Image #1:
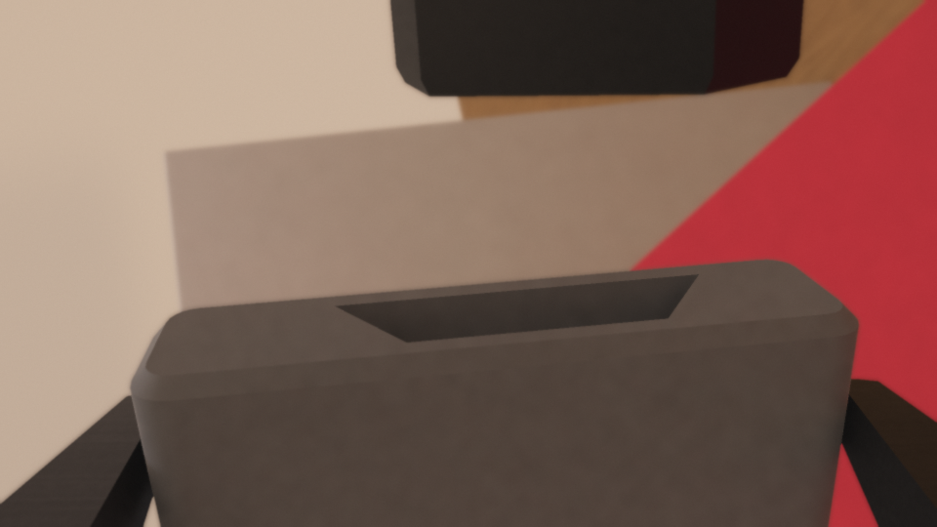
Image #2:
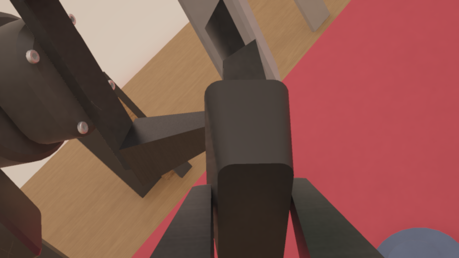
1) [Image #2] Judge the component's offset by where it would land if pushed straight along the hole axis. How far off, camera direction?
4 mm too far from the camera.
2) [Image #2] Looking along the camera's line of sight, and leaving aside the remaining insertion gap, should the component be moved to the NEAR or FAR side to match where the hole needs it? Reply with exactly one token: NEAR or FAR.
NEAR
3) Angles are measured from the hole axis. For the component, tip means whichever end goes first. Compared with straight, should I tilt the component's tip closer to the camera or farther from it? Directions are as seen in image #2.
Closer to the camera.
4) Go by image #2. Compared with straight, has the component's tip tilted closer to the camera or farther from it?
Farther from the camera.
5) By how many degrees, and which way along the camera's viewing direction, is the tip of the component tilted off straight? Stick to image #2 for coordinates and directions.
2° away from the camera
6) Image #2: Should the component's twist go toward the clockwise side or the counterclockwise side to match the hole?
counterclockwise
